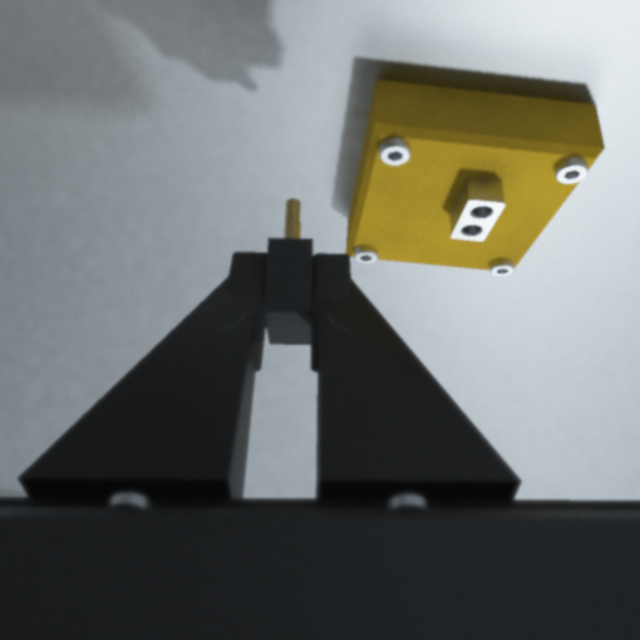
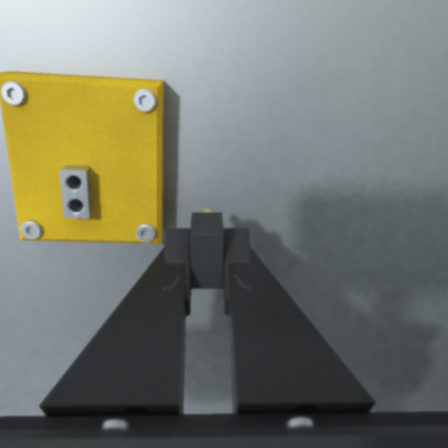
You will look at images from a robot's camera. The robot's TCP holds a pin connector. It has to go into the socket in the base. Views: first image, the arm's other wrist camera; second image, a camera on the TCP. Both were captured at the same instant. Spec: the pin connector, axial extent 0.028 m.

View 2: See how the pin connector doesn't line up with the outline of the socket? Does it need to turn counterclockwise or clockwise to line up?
clockwise
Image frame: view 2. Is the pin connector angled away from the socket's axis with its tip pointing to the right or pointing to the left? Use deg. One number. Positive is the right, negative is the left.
+3
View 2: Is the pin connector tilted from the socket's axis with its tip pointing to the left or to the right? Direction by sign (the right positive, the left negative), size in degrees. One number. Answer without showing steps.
+3
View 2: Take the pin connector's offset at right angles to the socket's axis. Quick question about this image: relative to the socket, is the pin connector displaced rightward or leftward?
It's displaced rightward.
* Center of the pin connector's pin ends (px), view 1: (293, 213)
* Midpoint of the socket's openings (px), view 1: (476, 221)
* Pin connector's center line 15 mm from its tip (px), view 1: (291, 272)
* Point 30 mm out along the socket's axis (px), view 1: (484, 337)
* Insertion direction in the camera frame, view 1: [0.06, -0.88, 0.47]
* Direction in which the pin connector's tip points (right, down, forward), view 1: [0.00, -0.88, 0.47]
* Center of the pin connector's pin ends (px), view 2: (206, 224)
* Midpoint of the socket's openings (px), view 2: (74, 194)
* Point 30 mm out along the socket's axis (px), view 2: (49, 229)
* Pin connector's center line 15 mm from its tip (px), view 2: (207, 242)
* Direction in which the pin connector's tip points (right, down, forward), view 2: [-0.01, -0.43, 0.90]
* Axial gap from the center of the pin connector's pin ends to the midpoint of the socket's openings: 7.0 mm
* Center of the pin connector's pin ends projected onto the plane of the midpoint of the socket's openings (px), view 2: (205, 216)
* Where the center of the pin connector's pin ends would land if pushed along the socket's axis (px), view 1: (296, 187)
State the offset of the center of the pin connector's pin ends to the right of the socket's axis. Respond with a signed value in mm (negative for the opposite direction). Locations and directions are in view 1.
-42.2
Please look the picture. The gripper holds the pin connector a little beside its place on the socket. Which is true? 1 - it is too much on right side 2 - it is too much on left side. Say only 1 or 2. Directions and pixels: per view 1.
2
